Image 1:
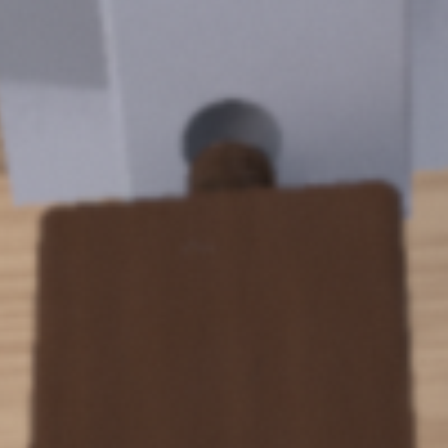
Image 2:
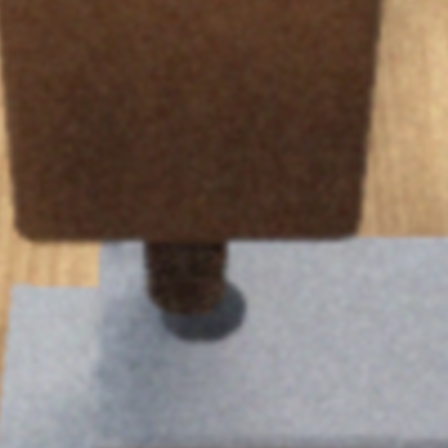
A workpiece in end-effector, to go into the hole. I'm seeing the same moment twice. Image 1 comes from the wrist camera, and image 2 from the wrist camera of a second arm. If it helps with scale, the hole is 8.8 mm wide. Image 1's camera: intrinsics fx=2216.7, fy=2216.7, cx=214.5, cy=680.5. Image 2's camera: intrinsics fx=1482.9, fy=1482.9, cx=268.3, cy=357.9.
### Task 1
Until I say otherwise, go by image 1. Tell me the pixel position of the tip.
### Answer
(232, 177)
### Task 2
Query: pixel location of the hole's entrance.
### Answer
(231, 142)
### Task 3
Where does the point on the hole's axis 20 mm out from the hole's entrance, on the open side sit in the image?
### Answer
(245, 288)
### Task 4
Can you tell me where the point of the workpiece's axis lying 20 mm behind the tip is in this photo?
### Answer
(233, 326)
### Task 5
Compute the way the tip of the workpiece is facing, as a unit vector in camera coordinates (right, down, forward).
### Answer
[0.00, -0.75, 0.67]
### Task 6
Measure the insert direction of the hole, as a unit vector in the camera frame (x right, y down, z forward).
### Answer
[-0.05, -0.74, 0.67]
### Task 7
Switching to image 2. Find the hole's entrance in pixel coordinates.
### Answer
(201, 307)
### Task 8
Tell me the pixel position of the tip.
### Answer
(185, 287)
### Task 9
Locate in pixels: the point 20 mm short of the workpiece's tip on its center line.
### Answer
(186, 133)
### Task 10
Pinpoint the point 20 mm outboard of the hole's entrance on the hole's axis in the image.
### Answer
(203, 166)
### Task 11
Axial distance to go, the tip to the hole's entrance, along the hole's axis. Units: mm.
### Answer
2.8 mm
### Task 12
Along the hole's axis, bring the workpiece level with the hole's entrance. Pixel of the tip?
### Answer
(185, 305)
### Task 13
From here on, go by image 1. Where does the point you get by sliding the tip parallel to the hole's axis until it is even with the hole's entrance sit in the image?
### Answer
(230, 157)
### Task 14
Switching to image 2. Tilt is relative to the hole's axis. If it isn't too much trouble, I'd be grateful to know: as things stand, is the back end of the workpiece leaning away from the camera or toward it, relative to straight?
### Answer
Away
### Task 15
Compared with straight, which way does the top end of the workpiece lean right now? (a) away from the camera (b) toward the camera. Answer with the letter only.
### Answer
a
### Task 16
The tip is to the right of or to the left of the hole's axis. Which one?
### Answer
left
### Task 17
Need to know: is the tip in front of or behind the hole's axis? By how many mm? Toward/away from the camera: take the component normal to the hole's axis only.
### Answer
0.2 mm behind
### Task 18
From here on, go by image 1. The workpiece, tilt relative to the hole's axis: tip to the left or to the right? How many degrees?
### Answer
3° right
